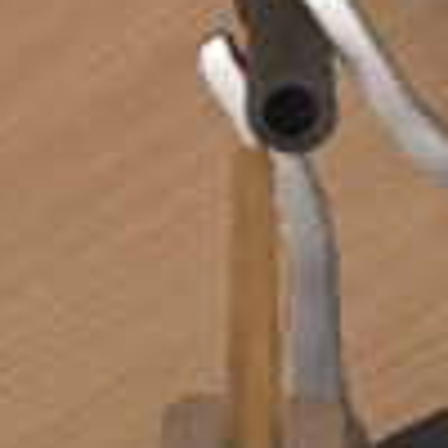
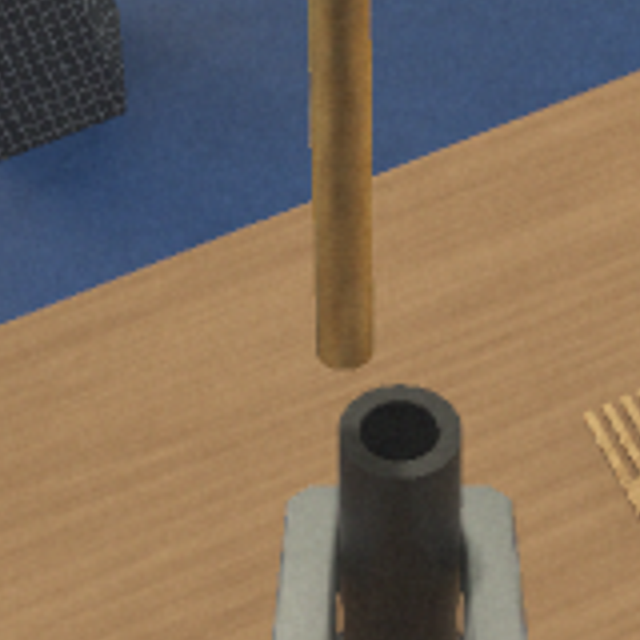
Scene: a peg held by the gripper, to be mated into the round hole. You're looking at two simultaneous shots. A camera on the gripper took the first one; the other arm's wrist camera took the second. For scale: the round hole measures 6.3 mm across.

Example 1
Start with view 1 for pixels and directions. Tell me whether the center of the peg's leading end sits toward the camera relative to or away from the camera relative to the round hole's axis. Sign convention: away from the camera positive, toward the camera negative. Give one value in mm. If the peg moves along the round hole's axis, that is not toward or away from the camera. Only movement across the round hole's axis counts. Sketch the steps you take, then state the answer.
View 1: tip at [253, 163], round hole at [291, 113]
View 2: tip at [345, 350], round hole at [399, 429]
Let g be the gap along the axis, d the offset away from view 1's camera, and s the offset to the right in view 1
s ≈ -4.1 mm
In view 1 it looks 4.8 mm out along the axis: 0.51 g + 0.86 d + 0.02 s = 4.8
In view 2 it looks 5.7 mm out along the axis: 0.72 g - 0.6 d - 0.35 s = 5.7
Solving: g = 7.1 mm, d = 1.4 mm
=> 1.4
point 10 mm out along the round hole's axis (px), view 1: [294, 165]
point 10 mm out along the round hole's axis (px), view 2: [399, 328]
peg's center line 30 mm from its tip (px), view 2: [339, 10]
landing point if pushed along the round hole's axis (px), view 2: [346, 422]
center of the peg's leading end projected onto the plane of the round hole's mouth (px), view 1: [253, 126]
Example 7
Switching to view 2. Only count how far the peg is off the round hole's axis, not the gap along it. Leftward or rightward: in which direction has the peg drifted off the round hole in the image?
Leftward
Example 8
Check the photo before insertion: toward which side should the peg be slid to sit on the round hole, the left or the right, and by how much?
The right, 4.3 mm
